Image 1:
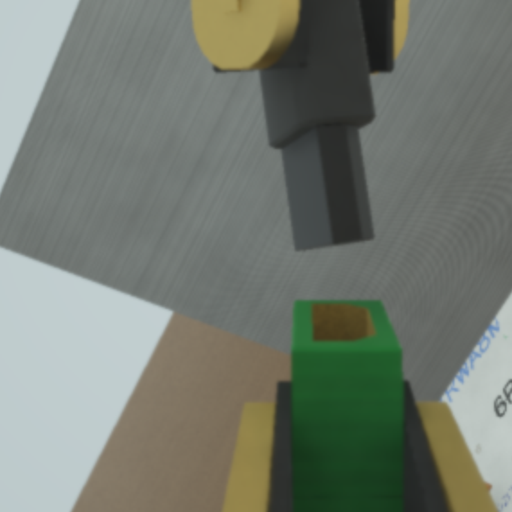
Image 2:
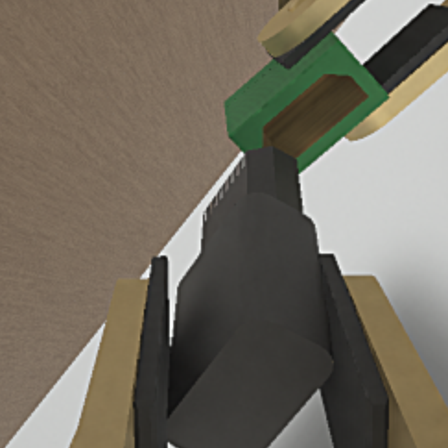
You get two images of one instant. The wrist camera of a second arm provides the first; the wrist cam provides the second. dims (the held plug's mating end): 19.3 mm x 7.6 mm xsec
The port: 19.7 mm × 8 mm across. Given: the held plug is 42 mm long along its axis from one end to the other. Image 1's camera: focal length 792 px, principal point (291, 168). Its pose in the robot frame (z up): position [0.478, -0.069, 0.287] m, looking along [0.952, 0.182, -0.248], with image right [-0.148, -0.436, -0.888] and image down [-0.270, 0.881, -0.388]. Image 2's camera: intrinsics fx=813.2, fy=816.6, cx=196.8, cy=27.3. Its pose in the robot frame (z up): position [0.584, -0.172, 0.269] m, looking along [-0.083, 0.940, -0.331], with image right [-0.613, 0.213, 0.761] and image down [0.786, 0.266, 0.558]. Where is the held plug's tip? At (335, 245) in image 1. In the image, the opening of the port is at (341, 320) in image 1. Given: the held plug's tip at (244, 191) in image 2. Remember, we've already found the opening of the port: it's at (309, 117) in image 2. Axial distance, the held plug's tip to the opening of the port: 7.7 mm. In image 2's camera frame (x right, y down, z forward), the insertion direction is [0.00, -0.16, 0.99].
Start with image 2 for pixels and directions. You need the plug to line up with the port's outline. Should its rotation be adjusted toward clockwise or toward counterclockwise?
It should be adjusted toward clockwise.
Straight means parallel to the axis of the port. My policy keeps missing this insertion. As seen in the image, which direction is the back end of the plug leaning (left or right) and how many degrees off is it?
Left, 6 degrees
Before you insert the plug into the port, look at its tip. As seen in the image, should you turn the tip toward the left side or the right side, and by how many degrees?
The left side, 6 degrees
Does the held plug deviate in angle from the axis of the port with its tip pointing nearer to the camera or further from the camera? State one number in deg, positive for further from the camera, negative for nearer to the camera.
-11
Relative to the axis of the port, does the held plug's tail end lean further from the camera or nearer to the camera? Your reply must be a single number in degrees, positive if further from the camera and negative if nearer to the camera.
11
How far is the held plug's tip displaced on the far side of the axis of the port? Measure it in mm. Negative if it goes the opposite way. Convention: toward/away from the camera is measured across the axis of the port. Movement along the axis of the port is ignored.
6.4
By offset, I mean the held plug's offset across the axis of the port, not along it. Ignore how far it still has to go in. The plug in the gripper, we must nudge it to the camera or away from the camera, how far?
To the camera, 6.4 mm.
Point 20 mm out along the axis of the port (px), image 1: (340, 172)
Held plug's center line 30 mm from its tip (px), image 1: (308, 56)
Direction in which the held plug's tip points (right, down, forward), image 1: [0.14, 0.98, -0.12]
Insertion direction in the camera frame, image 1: [0.01, 1.00, 0.07]
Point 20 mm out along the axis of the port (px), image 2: (327, 154)
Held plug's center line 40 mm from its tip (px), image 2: (245, 383)
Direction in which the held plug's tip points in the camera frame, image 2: [0.05, -0.37, 0.93]
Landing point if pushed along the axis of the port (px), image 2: (242, 175)
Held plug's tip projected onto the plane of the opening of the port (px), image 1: (336, 295)
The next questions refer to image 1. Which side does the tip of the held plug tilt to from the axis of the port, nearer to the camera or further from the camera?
Nearer
